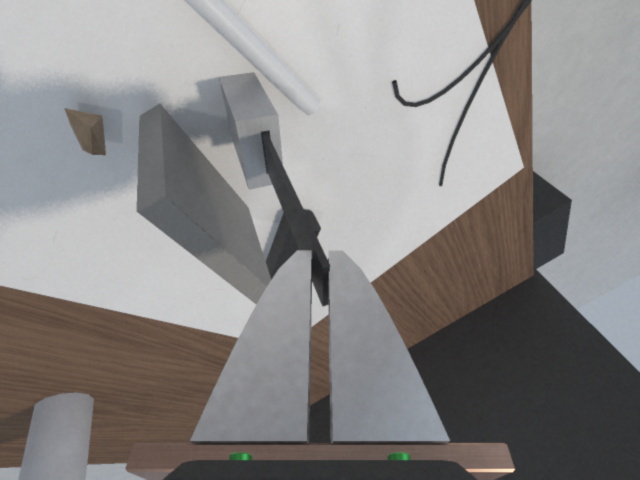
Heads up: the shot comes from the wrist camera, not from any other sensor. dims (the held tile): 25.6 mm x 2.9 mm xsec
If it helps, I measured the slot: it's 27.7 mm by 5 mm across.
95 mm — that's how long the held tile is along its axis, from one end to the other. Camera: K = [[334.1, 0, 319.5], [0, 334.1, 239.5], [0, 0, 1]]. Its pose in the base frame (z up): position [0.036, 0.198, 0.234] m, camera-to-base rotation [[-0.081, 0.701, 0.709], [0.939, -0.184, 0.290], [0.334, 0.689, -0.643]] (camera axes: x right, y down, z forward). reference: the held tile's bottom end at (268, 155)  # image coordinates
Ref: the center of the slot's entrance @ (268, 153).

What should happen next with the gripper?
It's lined up and straight, so slide it straight in.
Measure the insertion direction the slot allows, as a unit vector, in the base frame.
[0.00, 0.00, -1.00]
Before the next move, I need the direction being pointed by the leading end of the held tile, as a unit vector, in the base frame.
[0.00, 0.00, -1.00]
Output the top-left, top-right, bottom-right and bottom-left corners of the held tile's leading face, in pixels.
(262, 134), (268, 134), (273, 173), (268, 174)
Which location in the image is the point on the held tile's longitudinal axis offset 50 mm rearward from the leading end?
(293, 212)
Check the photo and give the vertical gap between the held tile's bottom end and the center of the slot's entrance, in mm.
3 mm
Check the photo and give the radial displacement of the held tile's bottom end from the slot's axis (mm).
1 mm
